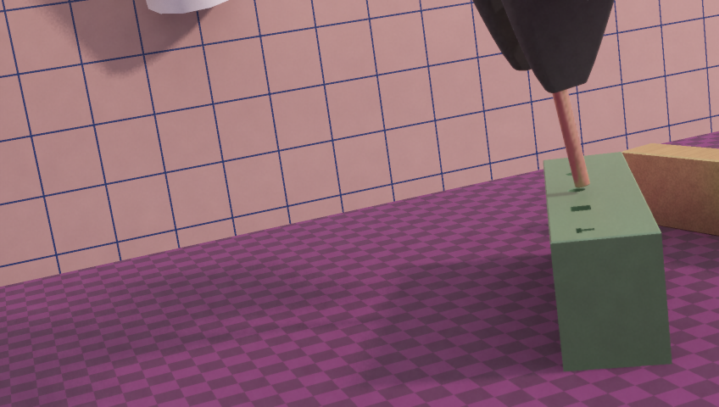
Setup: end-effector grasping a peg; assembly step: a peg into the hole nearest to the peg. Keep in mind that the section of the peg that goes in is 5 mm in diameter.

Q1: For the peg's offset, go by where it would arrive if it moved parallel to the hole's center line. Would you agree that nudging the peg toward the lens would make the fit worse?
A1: Yes
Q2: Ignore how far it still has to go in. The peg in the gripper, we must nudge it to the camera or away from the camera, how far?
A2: Away from the camera, 4.3 mm.
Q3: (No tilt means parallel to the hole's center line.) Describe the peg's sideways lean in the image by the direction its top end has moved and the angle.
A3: Left, 8°
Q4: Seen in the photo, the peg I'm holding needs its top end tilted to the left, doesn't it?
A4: No
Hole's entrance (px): x=576, y=189
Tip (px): x=582, y=185
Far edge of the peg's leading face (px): x=582, y=183
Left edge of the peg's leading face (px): x=575, y=187
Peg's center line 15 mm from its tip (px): x=572, y=142
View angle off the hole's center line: 77°
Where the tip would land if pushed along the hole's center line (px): x=583, y=192
